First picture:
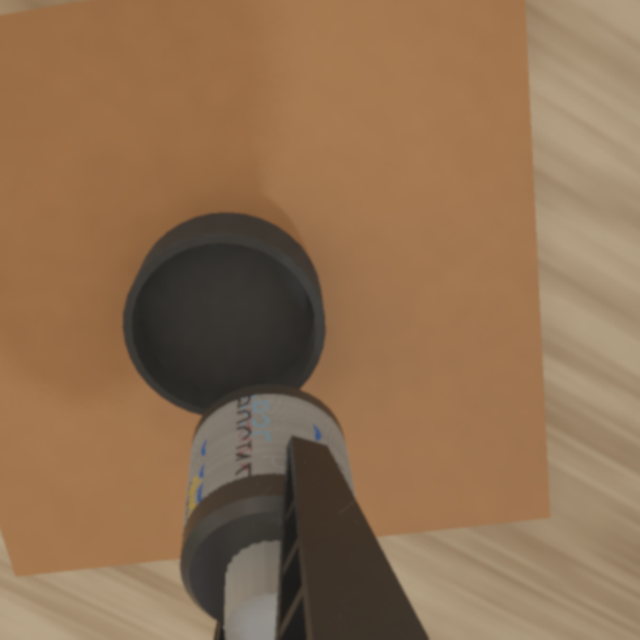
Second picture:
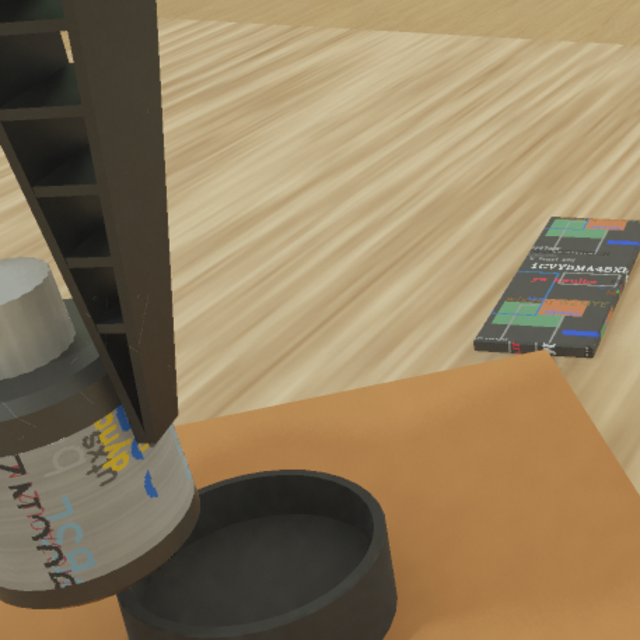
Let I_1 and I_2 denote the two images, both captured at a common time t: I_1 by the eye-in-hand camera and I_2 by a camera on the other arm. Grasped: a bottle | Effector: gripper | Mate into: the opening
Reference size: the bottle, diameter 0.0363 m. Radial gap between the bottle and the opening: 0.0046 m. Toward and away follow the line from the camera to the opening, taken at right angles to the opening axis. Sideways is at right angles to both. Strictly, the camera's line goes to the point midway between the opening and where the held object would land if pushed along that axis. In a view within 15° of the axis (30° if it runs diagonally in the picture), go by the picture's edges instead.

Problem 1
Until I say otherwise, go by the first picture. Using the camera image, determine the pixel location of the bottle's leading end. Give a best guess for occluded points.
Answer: (268, 443)
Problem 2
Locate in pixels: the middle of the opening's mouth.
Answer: (223, 330)
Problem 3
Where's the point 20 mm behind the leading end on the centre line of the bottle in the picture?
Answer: (270, 502)
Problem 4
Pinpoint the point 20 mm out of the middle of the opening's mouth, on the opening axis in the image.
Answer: (217, 369)
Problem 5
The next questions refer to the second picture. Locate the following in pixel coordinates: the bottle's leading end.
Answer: (98, 542)
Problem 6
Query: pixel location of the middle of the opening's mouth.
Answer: (253, 544)
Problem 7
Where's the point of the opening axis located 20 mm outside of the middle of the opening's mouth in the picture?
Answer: (234, 456)
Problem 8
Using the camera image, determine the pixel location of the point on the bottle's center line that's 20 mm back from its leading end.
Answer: (59, 451)
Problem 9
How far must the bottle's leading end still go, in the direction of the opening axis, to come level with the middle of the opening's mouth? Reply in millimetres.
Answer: 13 mm
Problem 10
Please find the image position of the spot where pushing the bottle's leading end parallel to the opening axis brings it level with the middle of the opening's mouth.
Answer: (114, 601)
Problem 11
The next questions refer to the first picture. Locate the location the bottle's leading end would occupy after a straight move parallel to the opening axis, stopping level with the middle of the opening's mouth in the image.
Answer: (268, 413)
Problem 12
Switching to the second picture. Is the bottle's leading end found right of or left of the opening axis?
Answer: Left
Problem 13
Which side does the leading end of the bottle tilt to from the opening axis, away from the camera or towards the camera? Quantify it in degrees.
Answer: 1° away
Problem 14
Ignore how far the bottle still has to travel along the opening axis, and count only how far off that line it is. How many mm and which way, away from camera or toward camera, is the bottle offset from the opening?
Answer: 5 mm toward the camera.
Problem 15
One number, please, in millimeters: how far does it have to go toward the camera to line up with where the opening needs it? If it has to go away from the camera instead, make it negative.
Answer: -5 mm
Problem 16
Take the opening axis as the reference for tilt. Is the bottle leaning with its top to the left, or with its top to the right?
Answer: Top to the left
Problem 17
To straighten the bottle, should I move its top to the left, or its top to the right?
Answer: Top to the right
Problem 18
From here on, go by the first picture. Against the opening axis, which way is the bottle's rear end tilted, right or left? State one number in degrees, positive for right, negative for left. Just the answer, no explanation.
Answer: 2
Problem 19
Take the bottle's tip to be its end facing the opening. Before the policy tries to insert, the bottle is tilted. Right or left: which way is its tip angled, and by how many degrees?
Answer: Left, 2 degrees
